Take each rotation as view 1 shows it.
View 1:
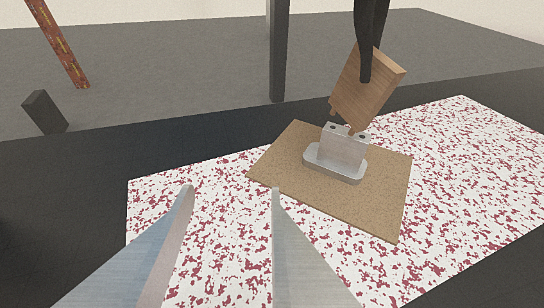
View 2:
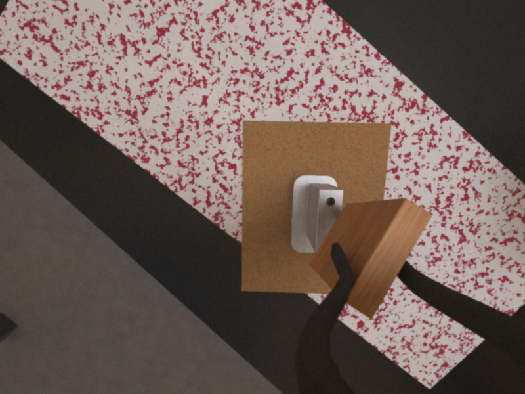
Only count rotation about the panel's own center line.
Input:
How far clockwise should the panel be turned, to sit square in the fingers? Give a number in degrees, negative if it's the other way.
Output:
-31.2

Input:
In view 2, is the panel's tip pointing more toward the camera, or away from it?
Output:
away

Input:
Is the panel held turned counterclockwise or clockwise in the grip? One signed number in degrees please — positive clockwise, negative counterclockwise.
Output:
31.2

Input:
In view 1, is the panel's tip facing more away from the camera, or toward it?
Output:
away
